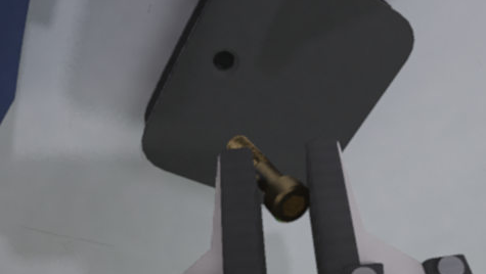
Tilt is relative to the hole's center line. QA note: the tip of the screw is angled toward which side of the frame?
Left
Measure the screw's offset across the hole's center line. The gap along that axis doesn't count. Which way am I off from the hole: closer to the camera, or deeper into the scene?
Deeper into the scene.
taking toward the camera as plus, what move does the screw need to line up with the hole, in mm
+6 mm
